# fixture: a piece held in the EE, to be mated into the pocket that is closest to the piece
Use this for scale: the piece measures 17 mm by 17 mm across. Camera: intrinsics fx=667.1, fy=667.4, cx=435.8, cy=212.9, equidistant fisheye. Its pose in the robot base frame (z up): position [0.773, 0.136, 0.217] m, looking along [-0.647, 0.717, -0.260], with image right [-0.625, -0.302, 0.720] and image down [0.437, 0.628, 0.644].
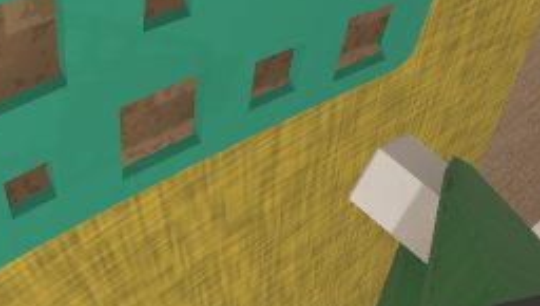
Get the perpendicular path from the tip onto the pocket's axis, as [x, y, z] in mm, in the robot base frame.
[0.3, 0.8, 0.0]
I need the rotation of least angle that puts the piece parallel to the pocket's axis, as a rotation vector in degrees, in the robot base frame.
[4, 7, 0]
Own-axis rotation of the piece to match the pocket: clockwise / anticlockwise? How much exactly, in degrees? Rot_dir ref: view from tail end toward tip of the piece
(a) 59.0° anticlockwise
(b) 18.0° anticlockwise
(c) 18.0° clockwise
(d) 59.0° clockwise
b
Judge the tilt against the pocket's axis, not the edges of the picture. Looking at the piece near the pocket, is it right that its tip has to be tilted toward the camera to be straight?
No
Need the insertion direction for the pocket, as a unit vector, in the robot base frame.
[0.00, 0.00, -1.00]
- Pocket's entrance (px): (276, 77)
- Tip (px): (377, 163)
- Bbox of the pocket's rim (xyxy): [248, 42, 306, 111]
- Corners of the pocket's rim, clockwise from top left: (255, 61), (306, 42), (295, 90), (248, 111)
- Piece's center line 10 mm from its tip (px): (406, 187)
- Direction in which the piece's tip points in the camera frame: [-0.77, -0.63, 0.13]
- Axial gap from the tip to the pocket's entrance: 41.2 mm
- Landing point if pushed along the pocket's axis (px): (278, 74)
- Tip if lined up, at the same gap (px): (375, 166)
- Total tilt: 7.8°
